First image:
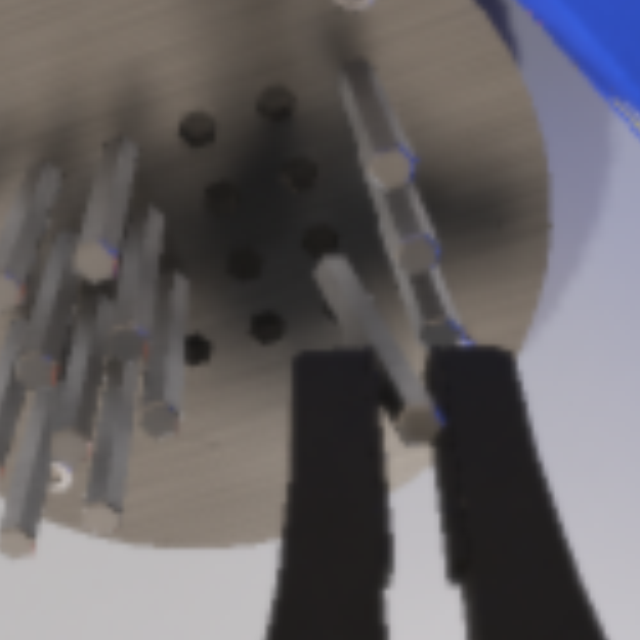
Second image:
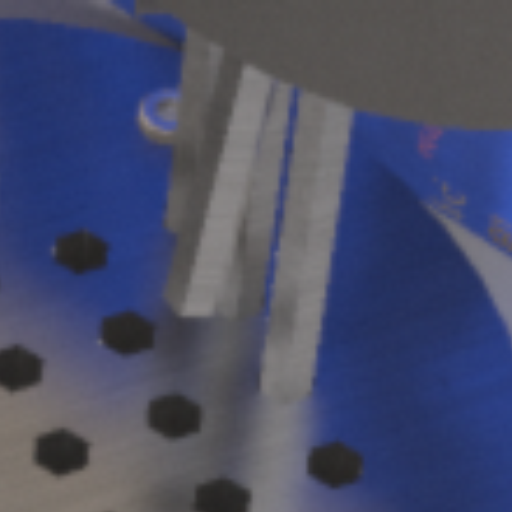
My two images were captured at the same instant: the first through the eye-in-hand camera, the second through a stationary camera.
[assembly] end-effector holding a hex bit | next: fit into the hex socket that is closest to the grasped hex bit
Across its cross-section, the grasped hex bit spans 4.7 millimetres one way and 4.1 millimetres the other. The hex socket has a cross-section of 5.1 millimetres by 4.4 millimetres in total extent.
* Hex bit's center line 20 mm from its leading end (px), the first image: x=368, y=334
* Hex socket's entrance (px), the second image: x=174, y=416
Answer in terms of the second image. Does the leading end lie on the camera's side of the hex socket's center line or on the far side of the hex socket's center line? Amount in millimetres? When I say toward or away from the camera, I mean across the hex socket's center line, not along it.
1 mm to the far side
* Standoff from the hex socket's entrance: 13 mm
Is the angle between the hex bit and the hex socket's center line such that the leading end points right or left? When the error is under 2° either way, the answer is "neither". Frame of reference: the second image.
Left
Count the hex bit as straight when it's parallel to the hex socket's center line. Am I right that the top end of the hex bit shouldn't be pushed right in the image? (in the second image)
Yes
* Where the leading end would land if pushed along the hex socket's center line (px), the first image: x=325, y=234
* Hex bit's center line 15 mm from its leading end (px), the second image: x=226, y=164
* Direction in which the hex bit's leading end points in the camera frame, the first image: [-0.11, -0.41, 0.91]
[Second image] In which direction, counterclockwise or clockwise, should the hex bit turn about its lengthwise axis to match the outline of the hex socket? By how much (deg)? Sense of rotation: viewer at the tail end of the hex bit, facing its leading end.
17° counterclockwise
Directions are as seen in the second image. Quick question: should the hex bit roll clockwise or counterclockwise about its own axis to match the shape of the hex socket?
Counterclockwise
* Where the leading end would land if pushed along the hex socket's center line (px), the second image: x=179, y=406
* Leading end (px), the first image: x=333, y=272
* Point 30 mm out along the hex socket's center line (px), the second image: x=203, y=165
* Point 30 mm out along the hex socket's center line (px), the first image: x=340, y=339
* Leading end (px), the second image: x=192, y=300
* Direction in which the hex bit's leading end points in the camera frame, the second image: [-0.11, 0.56, 0.82]
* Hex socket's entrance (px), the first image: x=320, y=241
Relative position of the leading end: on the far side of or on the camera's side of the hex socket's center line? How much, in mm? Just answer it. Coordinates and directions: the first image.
1 mm to the camera's side
